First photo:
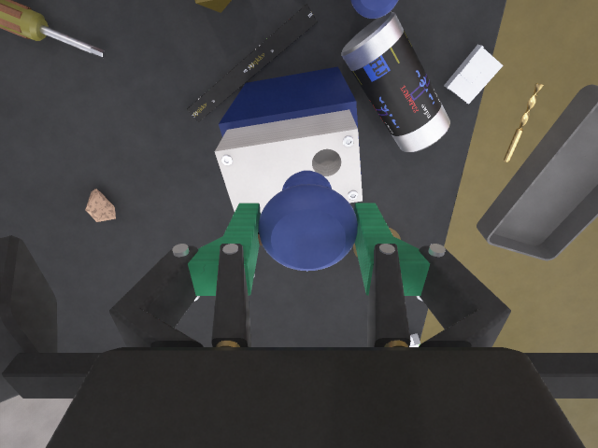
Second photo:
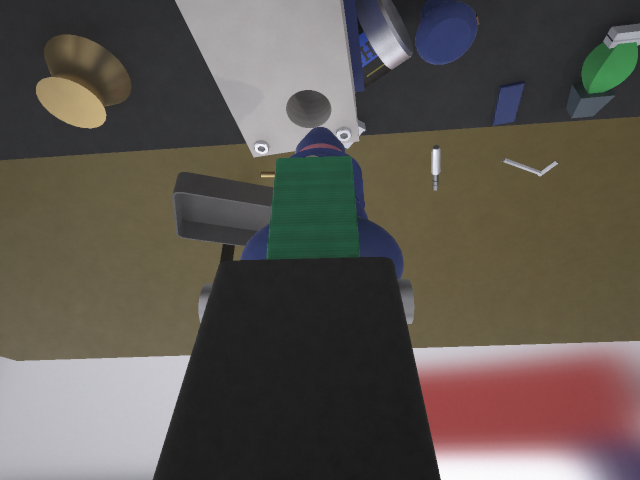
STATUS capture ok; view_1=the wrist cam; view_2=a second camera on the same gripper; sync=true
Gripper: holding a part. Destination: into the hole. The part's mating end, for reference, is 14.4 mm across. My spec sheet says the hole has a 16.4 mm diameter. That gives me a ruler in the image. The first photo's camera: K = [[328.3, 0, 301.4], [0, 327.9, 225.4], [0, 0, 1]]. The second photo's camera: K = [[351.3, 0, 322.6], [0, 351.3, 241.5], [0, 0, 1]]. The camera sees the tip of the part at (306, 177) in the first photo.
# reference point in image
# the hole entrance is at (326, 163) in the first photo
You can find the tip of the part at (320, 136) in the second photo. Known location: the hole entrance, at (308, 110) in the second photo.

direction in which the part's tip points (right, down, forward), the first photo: [0.00, -0.57, 0.82]
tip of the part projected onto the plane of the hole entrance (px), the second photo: (319, 80)
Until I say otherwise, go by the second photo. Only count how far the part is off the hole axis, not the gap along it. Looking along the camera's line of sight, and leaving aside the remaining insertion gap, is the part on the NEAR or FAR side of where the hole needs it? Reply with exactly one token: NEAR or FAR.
NEAR
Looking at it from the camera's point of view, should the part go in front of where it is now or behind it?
behind
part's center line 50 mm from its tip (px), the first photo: (308, 240)
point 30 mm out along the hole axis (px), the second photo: (307, 172)
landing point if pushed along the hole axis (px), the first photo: (306, 155)
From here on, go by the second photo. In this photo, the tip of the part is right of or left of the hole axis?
right
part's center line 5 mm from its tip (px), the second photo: (320, 148)
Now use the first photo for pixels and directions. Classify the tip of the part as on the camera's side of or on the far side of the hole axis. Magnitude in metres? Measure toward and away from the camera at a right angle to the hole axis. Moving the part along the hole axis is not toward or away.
camera's side, 0.0056 m
